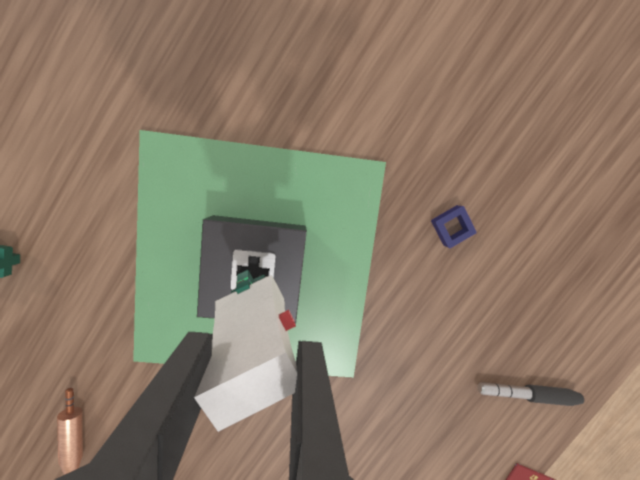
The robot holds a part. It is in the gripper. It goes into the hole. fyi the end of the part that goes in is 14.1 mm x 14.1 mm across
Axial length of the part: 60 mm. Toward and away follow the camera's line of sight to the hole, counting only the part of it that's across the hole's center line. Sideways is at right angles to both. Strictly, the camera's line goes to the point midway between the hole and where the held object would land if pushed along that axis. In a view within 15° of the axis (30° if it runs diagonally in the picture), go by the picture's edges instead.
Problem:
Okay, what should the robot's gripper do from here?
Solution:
Tilt the part's rear end 10 deg left, pivoting on its tip. Twist it 30 deg clockwise, as seen from its rear end. Shift the part 1.7 mm left and 1.6 mm toward the camera. Then slide it straight in.
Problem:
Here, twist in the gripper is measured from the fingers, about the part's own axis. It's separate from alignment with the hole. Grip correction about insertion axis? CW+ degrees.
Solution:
+30°
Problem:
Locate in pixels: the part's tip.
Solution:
(250, 286)
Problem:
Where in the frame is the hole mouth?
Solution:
(252, 272)
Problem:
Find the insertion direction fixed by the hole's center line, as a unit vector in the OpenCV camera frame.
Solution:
[-0.07, -0.18, 0.98]
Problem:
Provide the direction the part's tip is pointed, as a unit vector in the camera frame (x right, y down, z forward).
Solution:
[-0.20, -0.26, 0.94]
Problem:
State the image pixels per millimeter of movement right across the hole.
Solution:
2.3
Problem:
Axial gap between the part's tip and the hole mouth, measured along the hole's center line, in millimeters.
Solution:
13.9 mm
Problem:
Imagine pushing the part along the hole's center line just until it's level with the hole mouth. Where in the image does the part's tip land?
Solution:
(255, 276)
